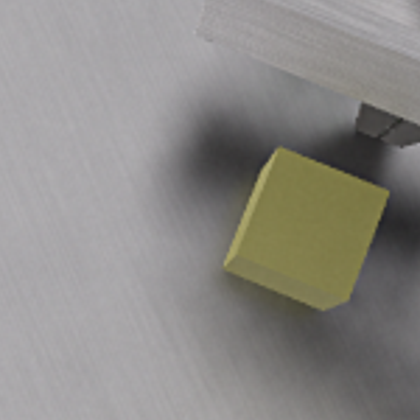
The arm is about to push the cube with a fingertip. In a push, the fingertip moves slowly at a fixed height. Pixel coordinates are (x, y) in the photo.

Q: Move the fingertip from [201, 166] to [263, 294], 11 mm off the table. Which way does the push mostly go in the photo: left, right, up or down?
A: down

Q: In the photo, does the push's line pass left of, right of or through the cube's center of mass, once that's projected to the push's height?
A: Left of it

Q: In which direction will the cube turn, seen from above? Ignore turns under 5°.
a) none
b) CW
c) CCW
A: c
